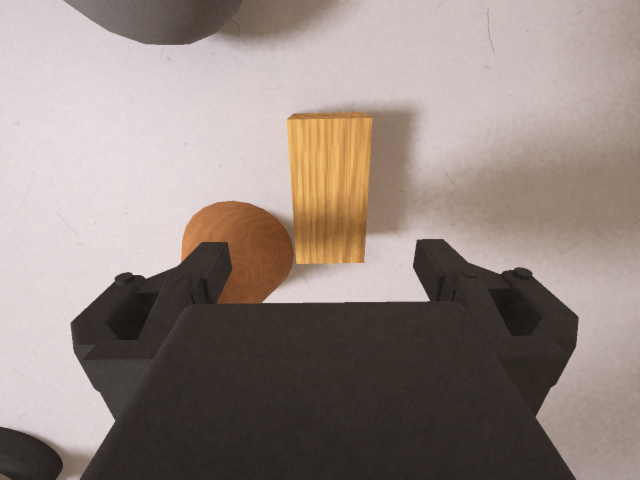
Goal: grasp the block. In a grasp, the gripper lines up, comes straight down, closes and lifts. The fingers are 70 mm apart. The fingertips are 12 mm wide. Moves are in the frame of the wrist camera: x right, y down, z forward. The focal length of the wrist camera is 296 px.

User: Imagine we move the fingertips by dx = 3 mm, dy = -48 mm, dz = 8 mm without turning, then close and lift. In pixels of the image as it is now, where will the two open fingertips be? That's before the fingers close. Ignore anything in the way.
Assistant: (242, 136) and (414, 133)

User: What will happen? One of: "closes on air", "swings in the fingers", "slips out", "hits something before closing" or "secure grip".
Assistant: secure grip

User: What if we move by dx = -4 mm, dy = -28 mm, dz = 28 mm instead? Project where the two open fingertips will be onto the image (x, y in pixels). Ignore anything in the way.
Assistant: (239, 194) and (385, 192)

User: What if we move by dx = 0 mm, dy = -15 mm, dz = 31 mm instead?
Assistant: (249, 221) and (393, 219)

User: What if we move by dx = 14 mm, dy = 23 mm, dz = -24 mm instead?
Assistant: (251, 337) and (485, 335)
